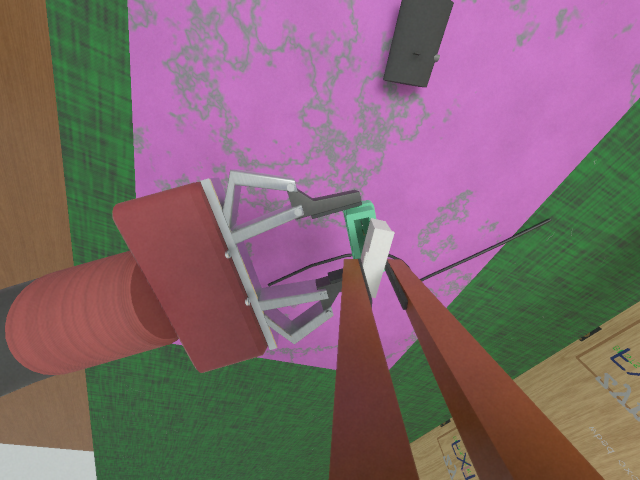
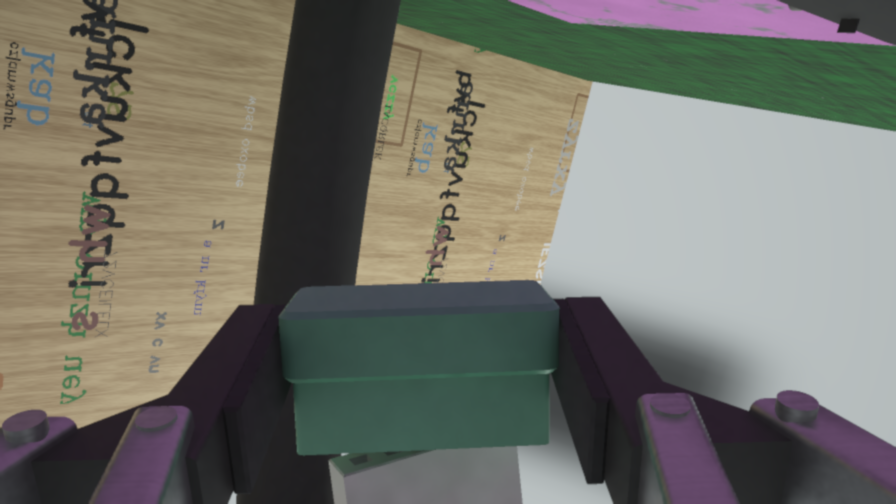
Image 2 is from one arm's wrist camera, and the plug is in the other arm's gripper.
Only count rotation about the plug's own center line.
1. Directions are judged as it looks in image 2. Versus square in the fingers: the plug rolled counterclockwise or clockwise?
Counterclockwise
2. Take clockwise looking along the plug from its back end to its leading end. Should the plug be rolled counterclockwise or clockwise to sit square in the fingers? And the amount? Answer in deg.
Counterclockwise, 11.2 deg
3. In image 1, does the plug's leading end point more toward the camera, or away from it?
Away
